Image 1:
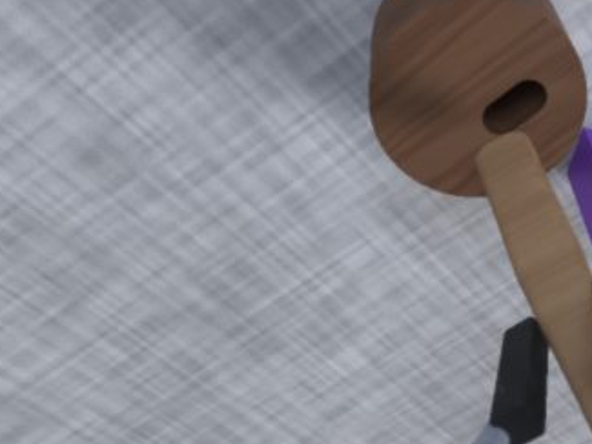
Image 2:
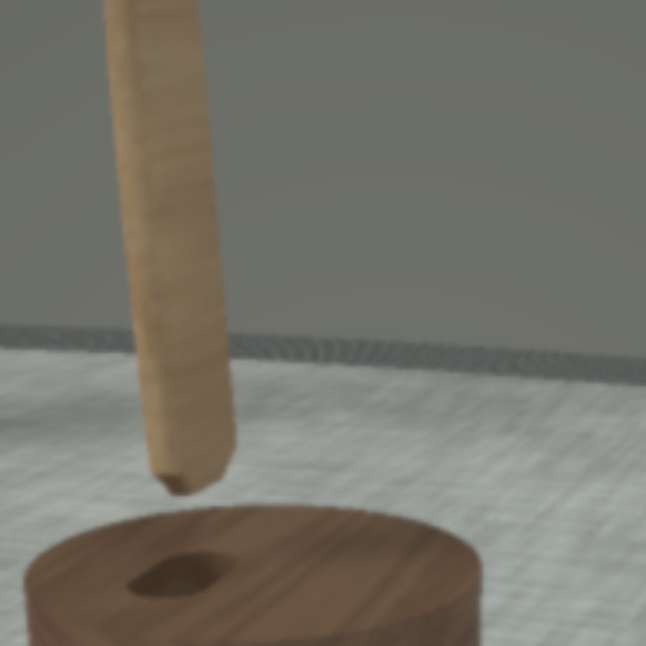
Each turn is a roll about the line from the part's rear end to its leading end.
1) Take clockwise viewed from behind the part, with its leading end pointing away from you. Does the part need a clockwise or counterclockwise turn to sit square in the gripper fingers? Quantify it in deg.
counterclockwise, 4 deg

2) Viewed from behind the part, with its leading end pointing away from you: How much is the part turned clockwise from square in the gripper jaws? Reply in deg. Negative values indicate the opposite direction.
4
